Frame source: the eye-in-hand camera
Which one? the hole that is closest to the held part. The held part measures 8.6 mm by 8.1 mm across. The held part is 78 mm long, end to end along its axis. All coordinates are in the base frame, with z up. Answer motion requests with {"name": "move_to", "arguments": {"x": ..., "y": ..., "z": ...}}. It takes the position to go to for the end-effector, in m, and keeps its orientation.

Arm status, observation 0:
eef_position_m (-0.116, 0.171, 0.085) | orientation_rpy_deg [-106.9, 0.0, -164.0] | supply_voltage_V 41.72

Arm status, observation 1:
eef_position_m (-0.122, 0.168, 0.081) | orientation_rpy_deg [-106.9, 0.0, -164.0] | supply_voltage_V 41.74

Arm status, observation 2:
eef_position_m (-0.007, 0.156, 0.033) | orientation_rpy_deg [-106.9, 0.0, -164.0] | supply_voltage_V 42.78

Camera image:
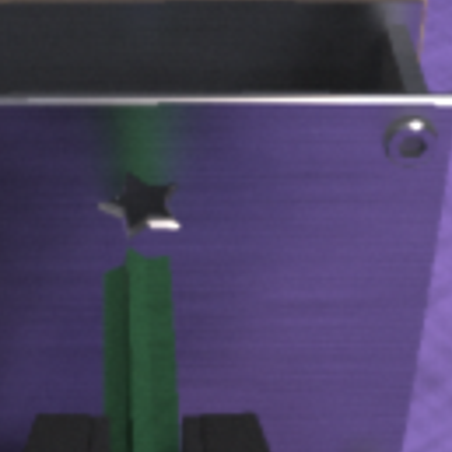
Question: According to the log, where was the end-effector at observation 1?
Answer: (-0.122, 0.168, 0.081)
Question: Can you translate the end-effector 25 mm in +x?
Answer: {"name": "move_to", "arguments": {"x": 0.018, "y": 0.156, "z": 0.033}}
